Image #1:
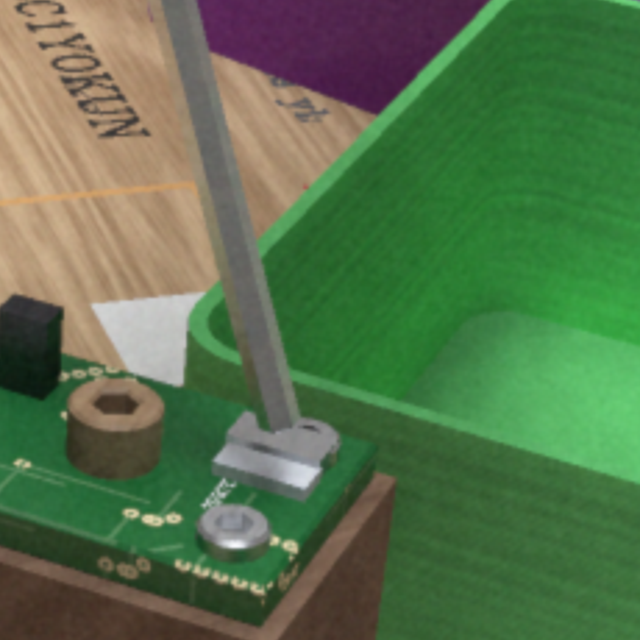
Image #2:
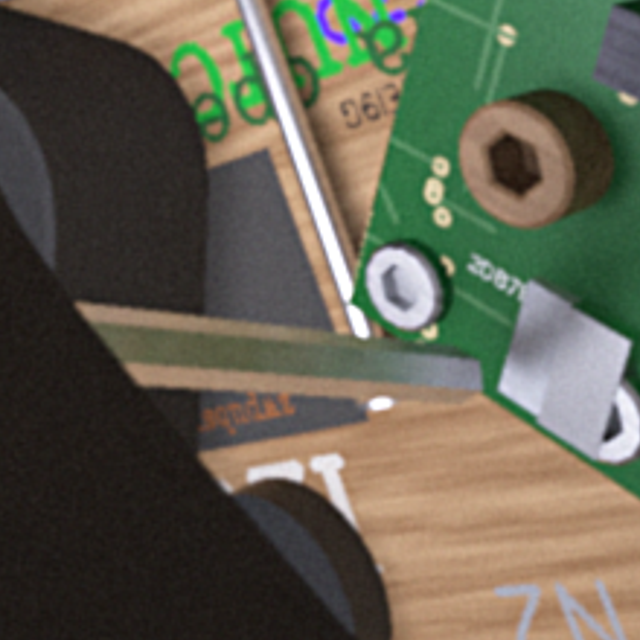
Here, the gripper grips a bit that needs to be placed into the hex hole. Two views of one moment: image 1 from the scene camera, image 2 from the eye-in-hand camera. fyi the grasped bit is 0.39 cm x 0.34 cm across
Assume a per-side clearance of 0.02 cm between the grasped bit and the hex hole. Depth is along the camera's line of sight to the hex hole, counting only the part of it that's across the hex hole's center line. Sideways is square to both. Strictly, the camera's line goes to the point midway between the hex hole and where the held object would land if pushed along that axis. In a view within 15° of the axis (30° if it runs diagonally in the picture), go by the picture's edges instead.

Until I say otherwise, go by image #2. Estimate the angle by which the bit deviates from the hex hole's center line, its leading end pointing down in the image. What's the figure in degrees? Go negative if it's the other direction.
13
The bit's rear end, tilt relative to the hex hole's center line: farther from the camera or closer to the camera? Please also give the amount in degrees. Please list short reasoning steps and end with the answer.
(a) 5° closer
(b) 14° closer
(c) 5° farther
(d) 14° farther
Leading end at (459,375)
30 mm back along its center line: (230,355)
If it were straight, that would be at (178,507)
The difference has a component of 85.5 px closer to the camera
At about 11.44 px/mm, that's 85.5 / 11.44 = 7.5 mm
Its rear end leans asin(7.5 / 30) = 14° that way, so its leading end points farther from the camera
Answer: b
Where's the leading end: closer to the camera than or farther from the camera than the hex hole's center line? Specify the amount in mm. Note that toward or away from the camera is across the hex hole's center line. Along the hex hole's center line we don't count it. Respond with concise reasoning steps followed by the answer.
Image #2: leading end at (459,375), hex hole at (511,165)
Image #1: leading end at (280,425), hex hole at (116,401)
Let g be the gap along the axis, d the offset away from image #2's camera, and s the offset downward in image #2
s ≈ 11.4 mm
In image #2 it looks 9.3 mm out along the axis: 0.56 g + 0.82 d - 0.06 s = 9.3
In image #1 it looks -1.2 mm out along the axis: 0.85 g - 0.47 d + 0.22 s = -1.2
Solving: g = 1.7 mm, d = 11.0 mm
Answer: 11.0 mm farther
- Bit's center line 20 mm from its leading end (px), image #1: (228,221)
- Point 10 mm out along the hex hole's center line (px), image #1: (122,306)
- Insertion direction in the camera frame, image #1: [-0.06, 0.79, 0.61]
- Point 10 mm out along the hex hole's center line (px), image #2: (429,193)
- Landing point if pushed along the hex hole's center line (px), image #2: (473,368)
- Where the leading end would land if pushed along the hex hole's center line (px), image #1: (278,441)
